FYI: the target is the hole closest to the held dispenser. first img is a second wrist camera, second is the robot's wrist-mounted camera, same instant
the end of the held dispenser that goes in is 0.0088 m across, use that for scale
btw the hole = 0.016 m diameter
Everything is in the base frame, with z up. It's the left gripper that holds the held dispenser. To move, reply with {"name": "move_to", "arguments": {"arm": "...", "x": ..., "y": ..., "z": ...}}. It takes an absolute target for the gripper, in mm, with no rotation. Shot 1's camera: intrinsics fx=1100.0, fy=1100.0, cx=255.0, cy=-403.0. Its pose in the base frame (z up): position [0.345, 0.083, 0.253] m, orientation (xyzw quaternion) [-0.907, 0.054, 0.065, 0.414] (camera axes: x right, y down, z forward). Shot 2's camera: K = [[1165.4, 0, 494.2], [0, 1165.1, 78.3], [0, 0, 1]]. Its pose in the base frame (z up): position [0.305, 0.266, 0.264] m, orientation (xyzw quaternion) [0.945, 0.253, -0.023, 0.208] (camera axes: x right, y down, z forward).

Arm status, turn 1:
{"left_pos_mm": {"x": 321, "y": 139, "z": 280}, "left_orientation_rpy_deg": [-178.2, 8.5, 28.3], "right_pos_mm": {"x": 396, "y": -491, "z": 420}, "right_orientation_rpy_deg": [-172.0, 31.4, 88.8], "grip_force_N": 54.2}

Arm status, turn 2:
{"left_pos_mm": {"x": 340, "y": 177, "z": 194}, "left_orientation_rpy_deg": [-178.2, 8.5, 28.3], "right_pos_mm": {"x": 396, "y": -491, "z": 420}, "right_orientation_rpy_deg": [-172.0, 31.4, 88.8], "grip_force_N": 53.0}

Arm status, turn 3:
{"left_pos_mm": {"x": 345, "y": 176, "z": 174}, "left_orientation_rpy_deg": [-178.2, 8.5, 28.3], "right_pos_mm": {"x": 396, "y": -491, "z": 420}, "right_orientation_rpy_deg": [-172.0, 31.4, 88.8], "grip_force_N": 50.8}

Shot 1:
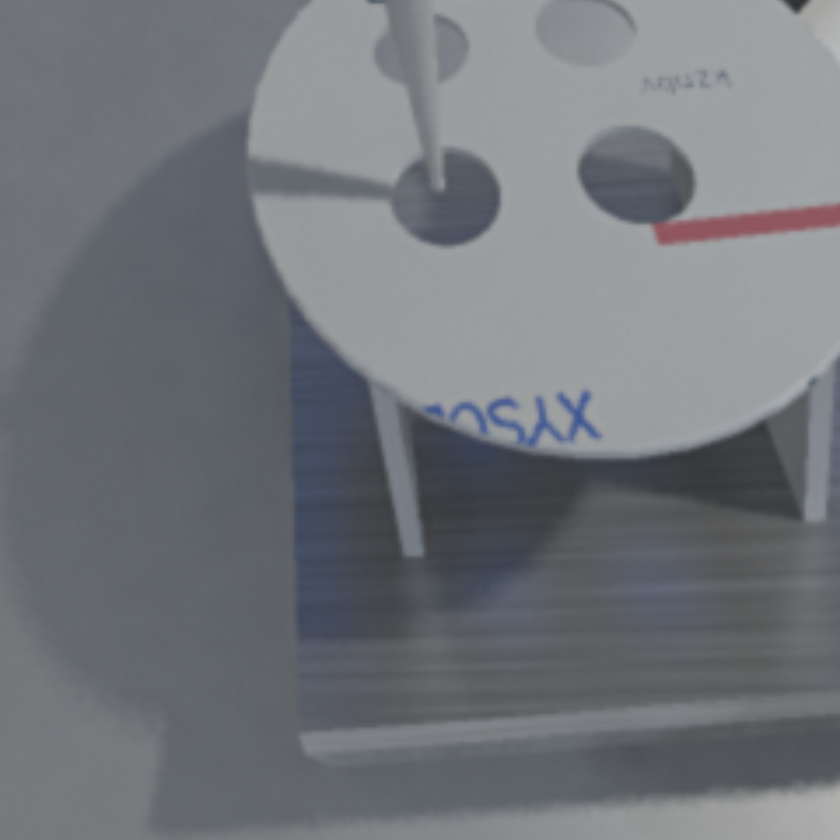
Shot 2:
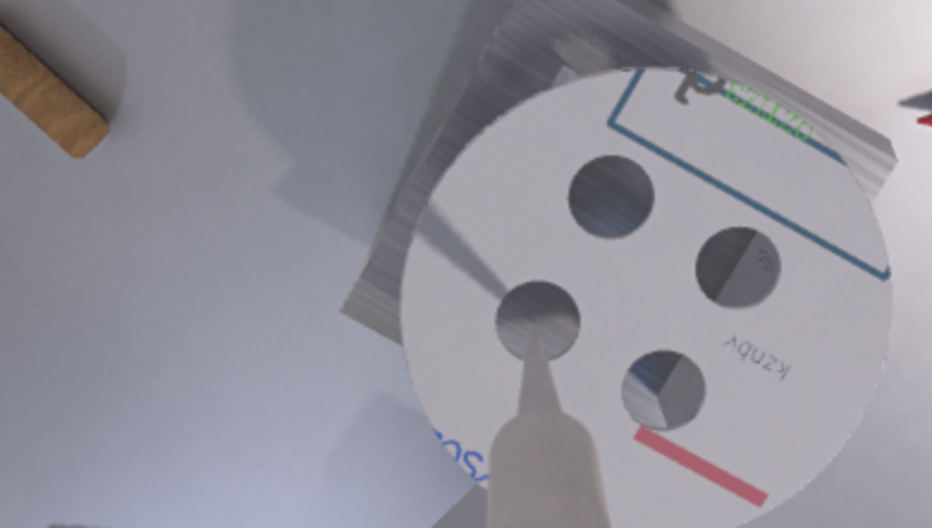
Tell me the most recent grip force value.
50.8 N

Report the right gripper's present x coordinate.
396 mm
